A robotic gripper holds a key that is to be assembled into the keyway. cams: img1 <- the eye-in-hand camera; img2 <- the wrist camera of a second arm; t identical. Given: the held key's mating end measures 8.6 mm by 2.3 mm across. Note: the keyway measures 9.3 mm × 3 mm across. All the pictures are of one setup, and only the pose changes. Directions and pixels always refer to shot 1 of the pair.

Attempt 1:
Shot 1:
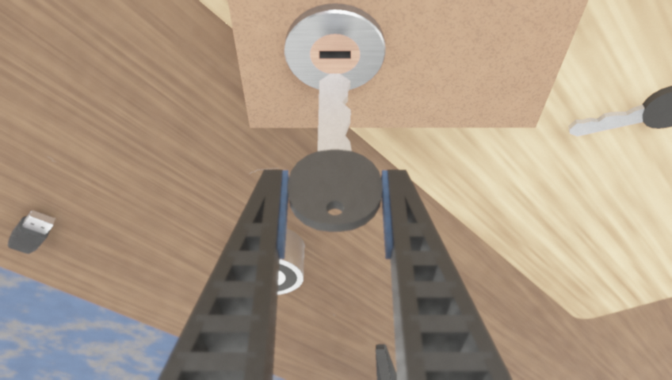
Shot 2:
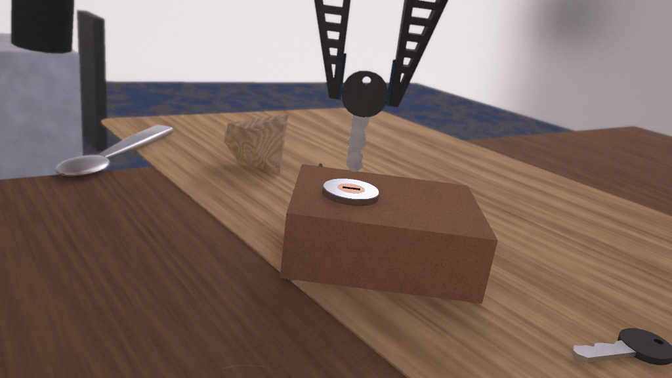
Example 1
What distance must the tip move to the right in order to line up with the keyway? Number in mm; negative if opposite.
0.0
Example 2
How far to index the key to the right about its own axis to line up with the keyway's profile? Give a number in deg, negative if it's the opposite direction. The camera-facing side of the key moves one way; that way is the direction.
0
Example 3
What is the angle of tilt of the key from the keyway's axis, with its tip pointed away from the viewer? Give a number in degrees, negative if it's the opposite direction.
0
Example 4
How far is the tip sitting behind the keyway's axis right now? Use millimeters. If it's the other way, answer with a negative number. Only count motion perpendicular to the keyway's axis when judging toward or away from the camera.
0.0
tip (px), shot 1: (335,76)
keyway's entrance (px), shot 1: (335,54)
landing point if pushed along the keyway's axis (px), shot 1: (335,54)

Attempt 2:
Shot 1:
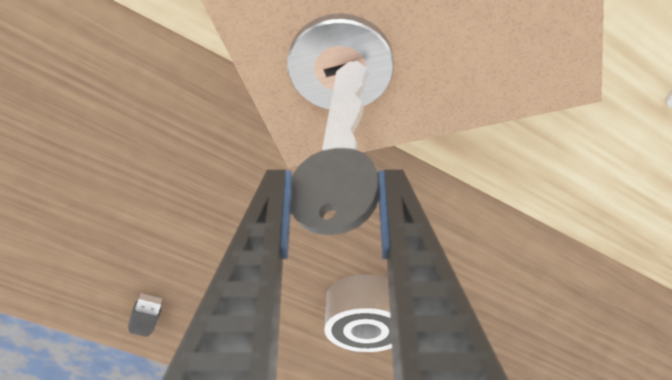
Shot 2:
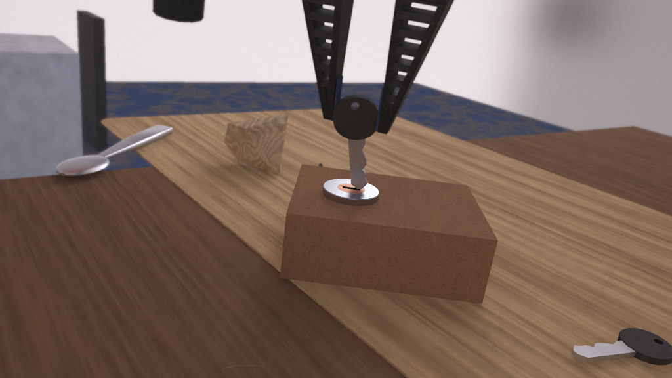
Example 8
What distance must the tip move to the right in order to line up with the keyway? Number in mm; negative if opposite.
-3.8
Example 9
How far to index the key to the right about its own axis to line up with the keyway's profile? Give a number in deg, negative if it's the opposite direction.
-2
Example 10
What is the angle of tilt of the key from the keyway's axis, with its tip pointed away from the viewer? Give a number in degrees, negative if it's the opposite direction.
-15
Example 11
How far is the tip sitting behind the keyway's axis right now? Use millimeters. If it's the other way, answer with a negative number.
-2.1
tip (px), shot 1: (354,64)
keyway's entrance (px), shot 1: (340,69)
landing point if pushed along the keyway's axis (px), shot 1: (354,63)

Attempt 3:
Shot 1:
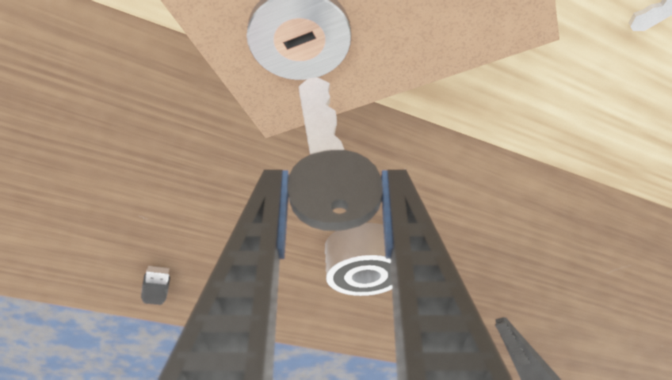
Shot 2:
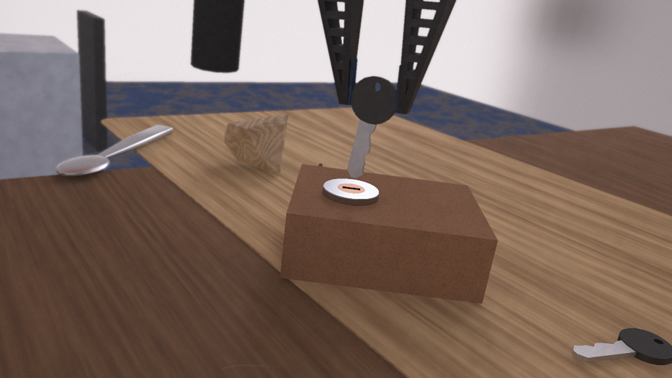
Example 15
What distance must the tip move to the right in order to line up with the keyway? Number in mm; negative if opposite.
-3.5
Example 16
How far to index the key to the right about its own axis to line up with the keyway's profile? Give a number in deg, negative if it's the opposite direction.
-23
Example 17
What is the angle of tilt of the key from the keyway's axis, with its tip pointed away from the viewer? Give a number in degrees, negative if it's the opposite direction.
1
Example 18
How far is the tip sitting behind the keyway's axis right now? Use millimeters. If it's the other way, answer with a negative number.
7.2
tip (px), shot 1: (313,81)
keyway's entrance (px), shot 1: (299,40)
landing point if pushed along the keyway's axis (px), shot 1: (312,60)

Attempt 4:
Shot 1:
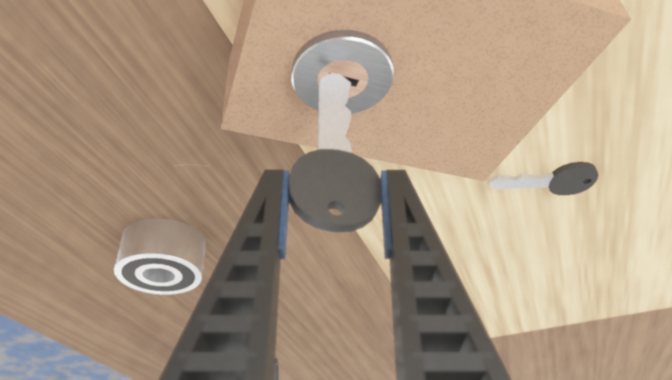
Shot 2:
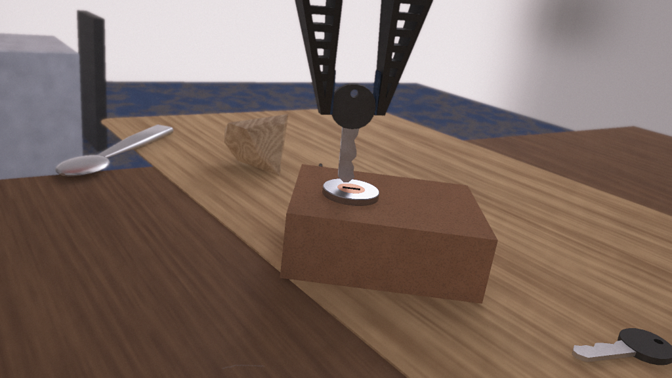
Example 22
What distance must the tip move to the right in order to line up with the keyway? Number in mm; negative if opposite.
2.2
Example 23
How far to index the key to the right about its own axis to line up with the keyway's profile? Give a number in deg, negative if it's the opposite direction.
9
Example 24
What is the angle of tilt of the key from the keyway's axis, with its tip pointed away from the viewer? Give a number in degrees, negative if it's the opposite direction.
1
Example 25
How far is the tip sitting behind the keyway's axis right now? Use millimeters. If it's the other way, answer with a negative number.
-3.5
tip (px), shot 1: (335,76)
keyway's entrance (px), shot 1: (342,79)
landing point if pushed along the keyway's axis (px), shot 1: (334,71)

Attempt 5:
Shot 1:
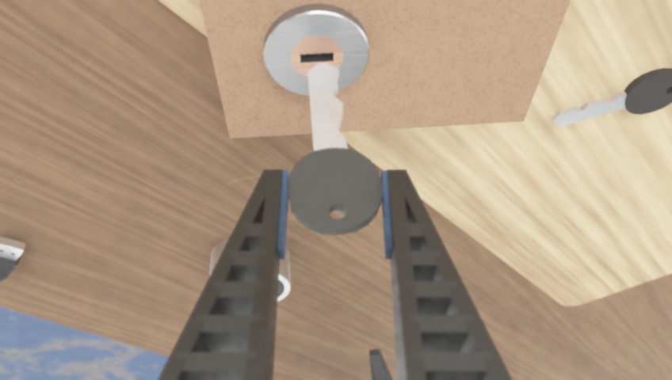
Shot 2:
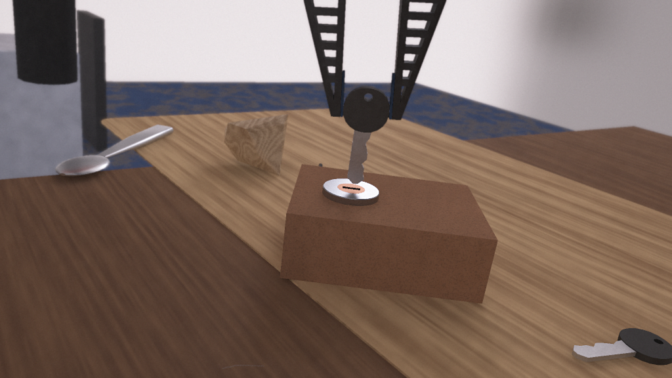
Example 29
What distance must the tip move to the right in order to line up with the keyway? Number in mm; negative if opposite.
-1.4
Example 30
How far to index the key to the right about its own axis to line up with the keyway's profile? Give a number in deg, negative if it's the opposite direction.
0
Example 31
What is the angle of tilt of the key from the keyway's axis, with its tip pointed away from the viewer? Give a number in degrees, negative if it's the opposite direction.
-7
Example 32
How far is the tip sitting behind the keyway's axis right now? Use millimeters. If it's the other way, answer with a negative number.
0.4
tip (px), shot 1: (322,66)
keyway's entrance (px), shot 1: (316,57)
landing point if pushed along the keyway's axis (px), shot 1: (322,58)

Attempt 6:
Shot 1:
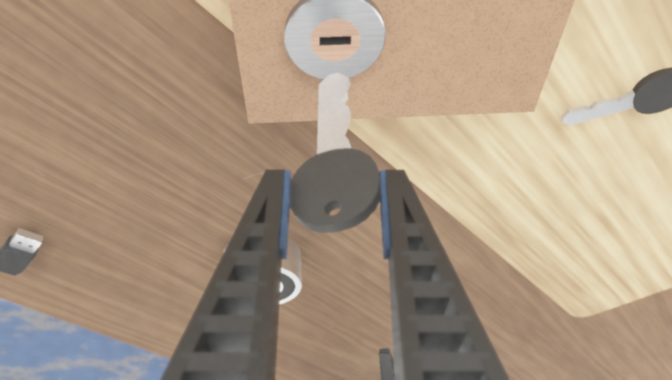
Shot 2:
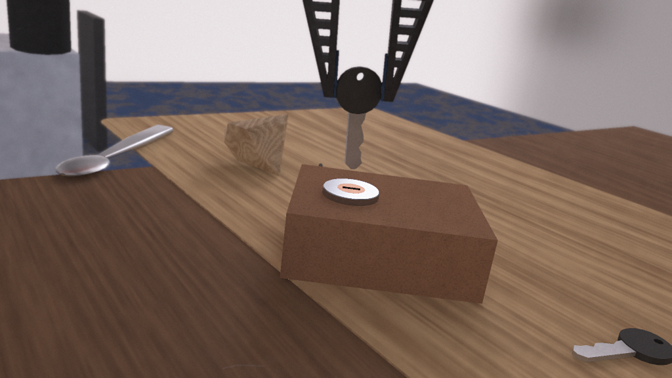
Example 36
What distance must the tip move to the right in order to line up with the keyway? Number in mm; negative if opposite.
1.1
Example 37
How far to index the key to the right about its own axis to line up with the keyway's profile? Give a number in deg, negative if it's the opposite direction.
17
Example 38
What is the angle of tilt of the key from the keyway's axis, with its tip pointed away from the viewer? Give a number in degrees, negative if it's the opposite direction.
-2
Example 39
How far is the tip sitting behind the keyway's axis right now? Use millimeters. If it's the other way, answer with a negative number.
3.5
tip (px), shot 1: (334,76)
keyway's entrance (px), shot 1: (335,40)
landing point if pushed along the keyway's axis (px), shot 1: (332,51)
